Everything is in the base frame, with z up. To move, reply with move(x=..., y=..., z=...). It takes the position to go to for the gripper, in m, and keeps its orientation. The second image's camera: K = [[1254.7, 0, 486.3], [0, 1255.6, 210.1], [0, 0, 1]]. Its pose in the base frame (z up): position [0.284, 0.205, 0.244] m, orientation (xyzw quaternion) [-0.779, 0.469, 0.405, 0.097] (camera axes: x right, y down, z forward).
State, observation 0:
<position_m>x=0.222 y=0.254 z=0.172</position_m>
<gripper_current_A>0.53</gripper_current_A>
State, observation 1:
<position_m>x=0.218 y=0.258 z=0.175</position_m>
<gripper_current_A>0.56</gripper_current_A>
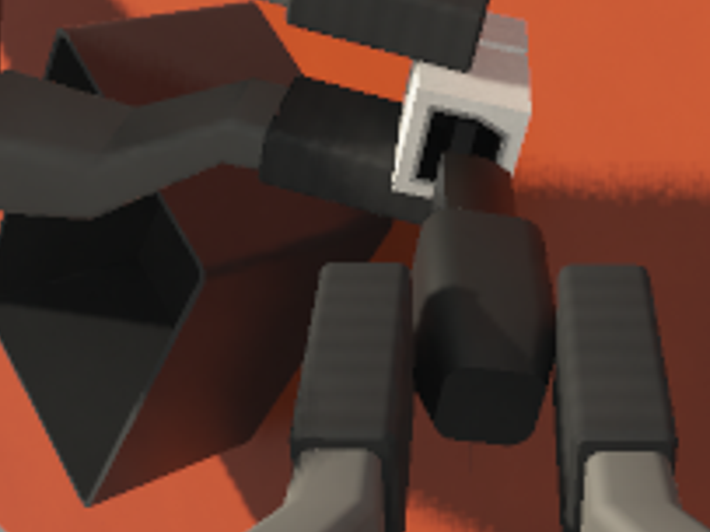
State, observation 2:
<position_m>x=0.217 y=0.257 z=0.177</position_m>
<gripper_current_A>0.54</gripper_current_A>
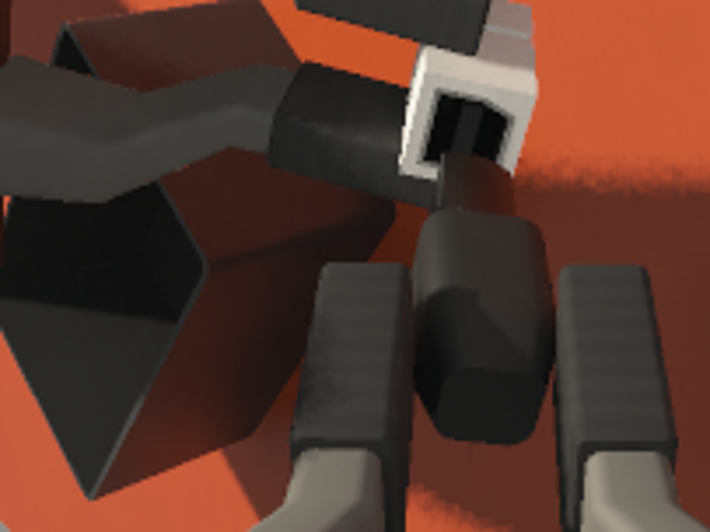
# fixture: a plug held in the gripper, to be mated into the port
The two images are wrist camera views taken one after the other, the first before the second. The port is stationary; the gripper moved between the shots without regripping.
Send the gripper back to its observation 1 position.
move(x=0.218, y=0.258, z=0.175)
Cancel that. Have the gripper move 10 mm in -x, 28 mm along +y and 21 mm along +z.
move(x=0.207, y=0.285, z=0.198)
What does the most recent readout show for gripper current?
0.54 A
